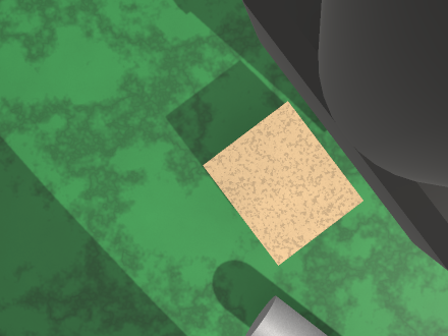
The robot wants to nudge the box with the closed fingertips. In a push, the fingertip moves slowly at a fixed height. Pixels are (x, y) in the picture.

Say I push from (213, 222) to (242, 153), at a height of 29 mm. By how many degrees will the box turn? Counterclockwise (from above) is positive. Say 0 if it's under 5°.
-32
